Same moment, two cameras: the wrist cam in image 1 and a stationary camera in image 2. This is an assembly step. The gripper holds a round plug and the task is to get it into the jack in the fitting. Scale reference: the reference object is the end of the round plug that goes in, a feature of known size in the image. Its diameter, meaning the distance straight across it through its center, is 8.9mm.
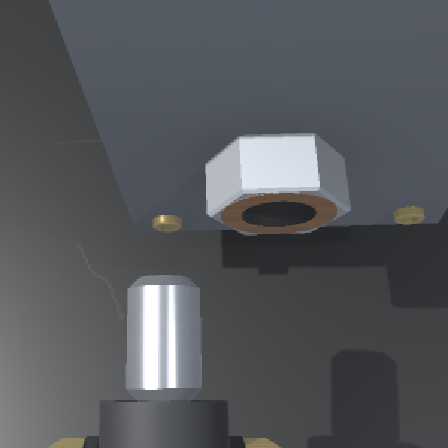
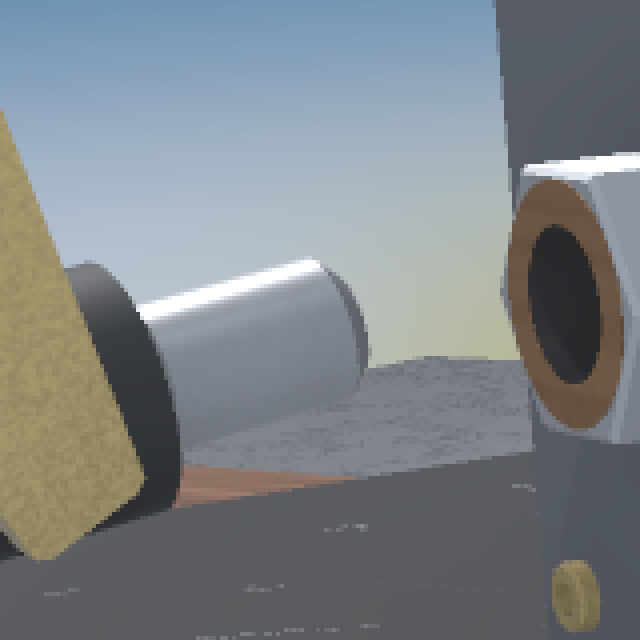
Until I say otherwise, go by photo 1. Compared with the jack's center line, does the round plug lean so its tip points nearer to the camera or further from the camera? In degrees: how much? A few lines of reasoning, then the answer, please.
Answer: If it were straight, the round plug would be seen about 74° from end-on
It's seen about 82° from end-on
Its tail end leans 82 - 74 = 8° further from the camera, so its tip points nearer to the camera
Final answer: nearer, 8°
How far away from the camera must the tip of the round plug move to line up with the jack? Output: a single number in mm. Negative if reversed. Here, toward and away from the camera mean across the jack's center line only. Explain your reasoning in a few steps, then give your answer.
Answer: Photo 1: tip at [163, 278], jack at [278, 214]
Photo 2: tip at [345, 323], jack at [564, 304]
Let g be the gap along the axis, d the offset away from photo 1's camera, and s the offset to the right in photo 1
s ≈ -14.6 mm
In photo 1 it looks 7.0 mm out along the axis: 0.94 g + 0.35 d + 0.03 s = 7.0
In photo 2 it looks -0.7 mm across the axis (down is positive): 0.99 d + 0.15 s = -0.7
Solving: g = 7.4 mm, d = 1.5 mm
Final answer: -1.5
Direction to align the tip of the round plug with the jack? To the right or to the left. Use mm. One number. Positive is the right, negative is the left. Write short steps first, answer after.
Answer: Tip at [163, 278], jack at [278, 214]
Gap along the axis ≈ 7.3 mm
Pushed straight in, it lands at [163, 222]
Its miss has a component of 115.1 px to the left
Scale that way ≈ 7.89 px/mm
Offset = 115.1 / 7.89 = 14.6 mm
Final answer: 14.6
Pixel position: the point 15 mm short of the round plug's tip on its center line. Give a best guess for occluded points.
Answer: [164, 410]
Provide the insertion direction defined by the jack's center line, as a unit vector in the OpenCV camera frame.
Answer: [0.00, -0.87, 0.50]
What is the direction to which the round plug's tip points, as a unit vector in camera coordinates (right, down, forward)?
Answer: [0.00, -0.93, 0.37]
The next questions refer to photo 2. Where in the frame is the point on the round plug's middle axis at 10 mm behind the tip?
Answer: [188, 369]
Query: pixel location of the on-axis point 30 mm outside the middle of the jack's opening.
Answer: [63, 372]
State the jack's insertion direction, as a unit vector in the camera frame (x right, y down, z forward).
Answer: [0.81, -0.15, 0.56]
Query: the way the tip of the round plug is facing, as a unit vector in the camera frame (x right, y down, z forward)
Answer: [0.80, -0.29, 0.52]
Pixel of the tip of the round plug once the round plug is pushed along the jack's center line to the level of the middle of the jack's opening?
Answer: [457, 308]
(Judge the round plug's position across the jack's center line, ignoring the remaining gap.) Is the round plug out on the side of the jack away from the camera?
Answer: Yes
